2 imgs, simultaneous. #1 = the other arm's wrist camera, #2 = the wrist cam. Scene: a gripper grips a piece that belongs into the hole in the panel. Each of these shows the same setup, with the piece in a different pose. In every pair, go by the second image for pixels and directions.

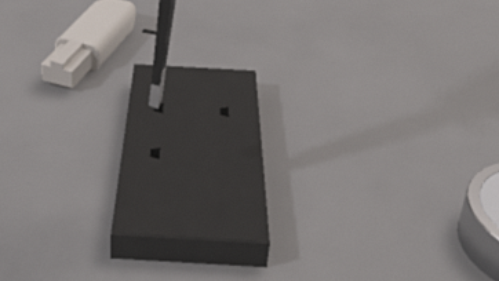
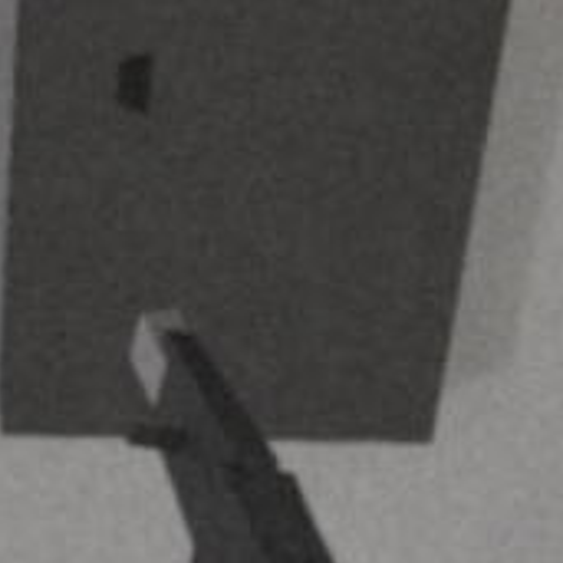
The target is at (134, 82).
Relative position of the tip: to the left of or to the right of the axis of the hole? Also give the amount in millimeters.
3.5 mm left
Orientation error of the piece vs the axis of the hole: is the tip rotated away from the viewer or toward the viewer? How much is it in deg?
4.7° away
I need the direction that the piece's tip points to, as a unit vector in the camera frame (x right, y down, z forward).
[-0.17, -0.45, 0.88]

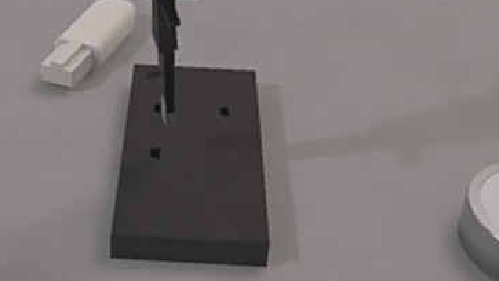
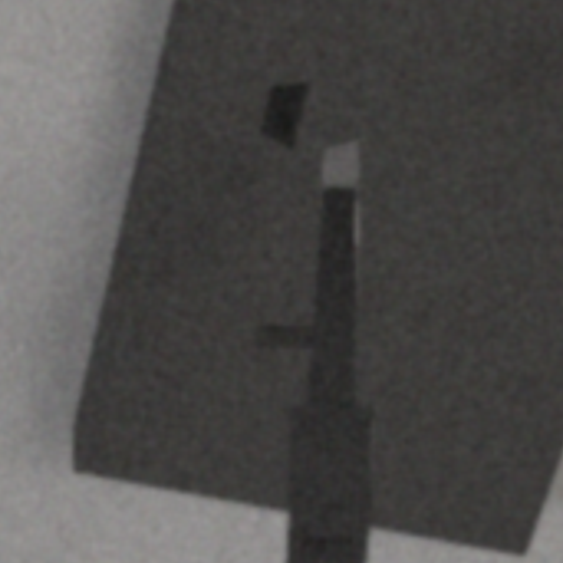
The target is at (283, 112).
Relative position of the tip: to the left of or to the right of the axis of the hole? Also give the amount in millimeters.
3.1 mm right
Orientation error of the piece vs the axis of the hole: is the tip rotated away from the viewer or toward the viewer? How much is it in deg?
11.7° toward
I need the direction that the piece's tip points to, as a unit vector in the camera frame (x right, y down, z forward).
[0.10, -0.69, 0.72]

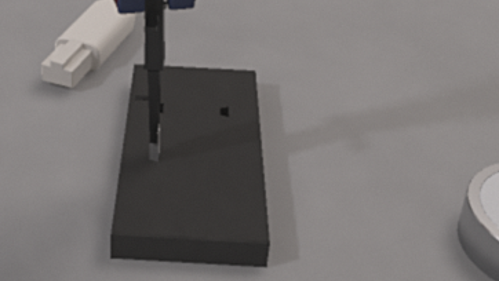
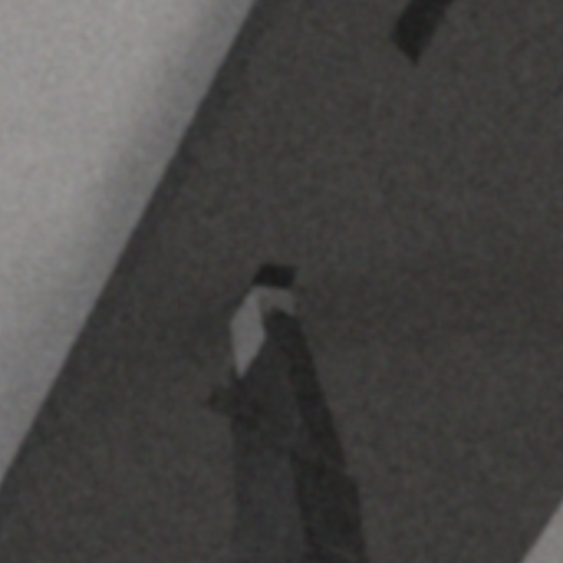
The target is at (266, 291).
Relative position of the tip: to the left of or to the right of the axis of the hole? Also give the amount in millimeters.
1.2 mm left
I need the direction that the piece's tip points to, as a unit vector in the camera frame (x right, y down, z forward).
[-0.02, -0.49, 0.87]

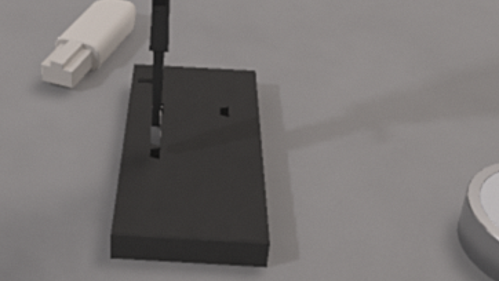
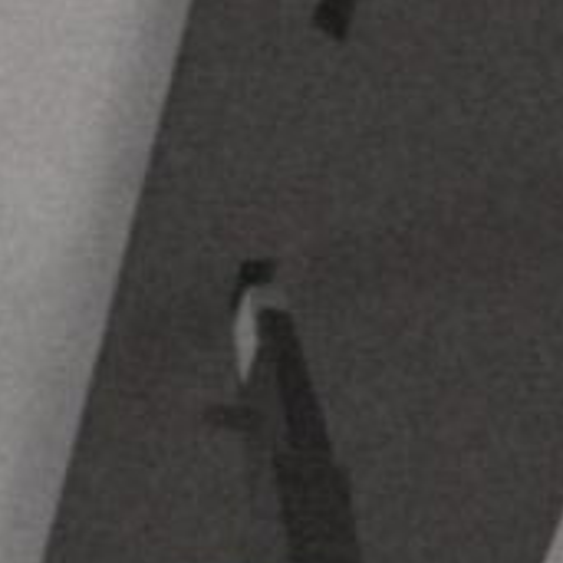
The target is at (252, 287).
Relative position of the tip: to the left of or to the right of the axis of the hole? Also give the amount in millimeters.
0.0 mm
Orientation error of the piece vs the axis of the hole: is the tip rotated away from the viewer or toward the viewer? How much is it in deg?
0.0°
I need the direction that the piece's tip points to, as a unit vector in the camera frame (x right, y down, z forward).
[-0.02, -0.49, 0.87]

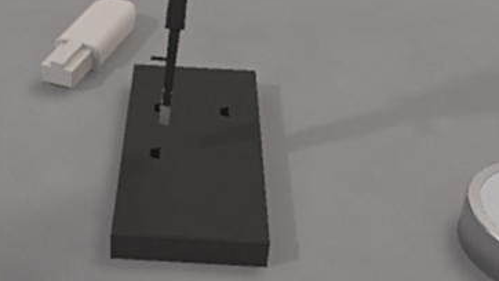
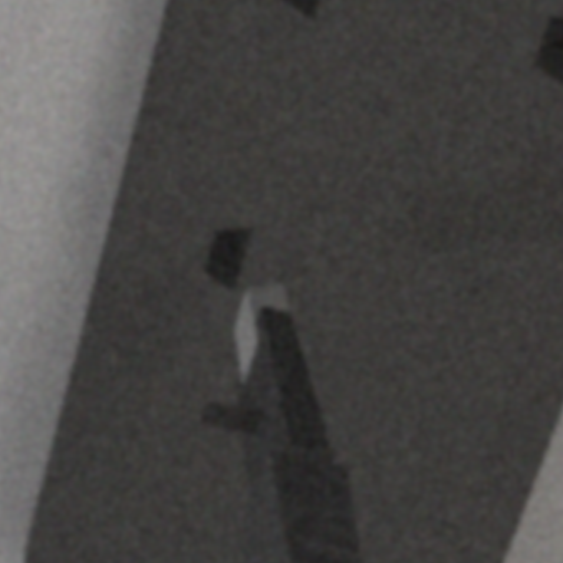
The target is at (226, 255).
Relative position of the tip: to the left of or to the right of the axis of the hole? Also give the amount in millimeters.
2.2 mm right
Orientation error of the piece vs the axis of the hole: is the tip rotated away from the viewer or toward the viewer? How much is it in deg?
1.1° toward
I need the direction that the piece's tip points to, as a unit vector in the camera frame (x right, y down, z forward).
[-0.02, -0.49, 0.87]
